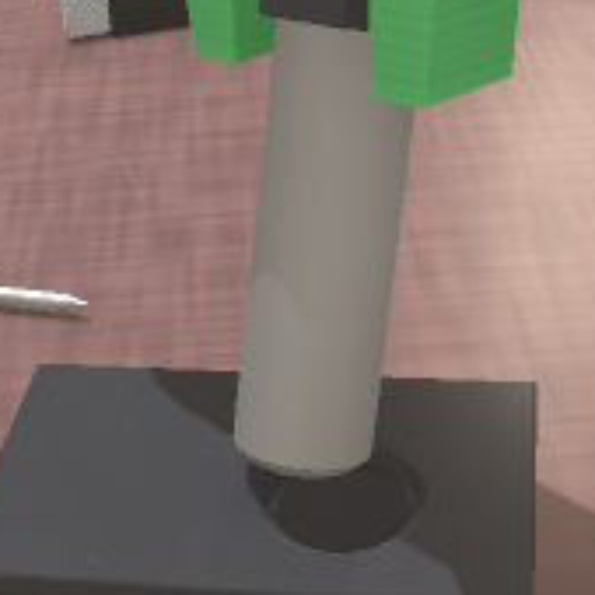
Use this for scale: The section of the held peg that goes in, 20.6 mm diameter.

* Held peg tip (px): [301, 456]
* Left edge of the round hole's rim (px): [271, 499]
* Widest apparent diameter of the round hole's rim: 142 px
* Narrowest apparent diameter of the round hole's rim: 92 px
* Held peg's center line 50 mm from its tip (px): [339, 124]
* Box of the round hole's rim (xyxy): [271, 451, 413, 543]
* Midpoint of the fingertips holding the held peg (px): [347, 63]
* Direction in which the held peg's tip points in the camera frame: [-0.11, 0.96, 0.27]
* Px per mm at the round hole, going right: 6.8
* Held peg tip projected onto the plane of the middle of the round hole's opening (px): [302, 471]
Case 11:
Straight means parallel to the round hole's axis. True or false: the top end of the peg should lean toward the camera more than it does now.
True
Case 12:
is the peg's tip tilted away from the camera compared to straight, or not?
no
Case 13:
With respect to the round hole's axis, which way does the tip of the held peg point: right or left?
Left
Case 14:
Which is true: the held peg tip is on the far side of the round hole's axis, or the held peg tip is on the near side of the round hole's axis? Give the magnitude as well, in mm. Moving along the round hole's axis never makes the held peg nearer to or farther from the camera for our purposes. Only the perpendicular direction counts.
Far side, 6.2 mm
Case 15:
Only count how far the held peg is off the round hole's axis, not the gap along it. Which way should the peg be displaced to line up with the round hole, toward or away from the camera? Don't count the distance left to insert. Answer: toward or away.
toward
